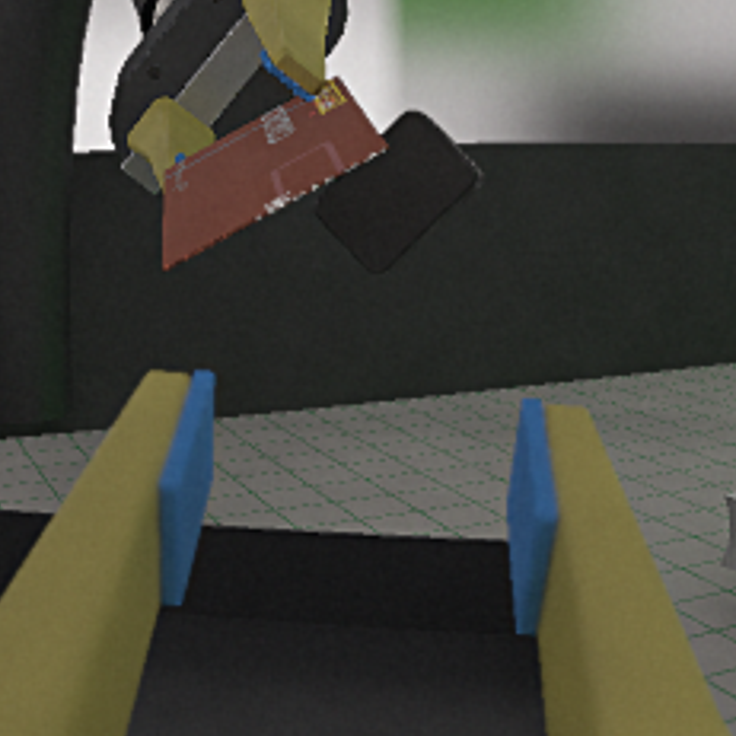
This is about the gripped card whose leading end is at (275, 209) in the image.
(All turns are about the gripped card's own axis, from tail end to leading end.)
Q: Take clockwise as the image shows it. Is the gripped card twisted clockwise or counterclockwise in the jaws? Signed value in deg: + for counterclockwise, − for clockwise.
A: -22
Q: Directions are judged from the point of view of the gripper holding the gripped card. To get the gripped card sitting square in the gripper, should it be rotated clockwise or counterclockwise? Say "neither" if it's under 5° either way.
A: Clockwise
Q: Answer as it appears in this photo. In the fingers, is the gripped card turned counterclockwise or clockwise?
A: Clockwise
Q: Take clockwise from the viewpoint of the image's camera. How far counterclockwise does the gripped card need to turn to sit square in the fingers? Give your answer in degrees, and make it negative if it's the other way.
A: 22
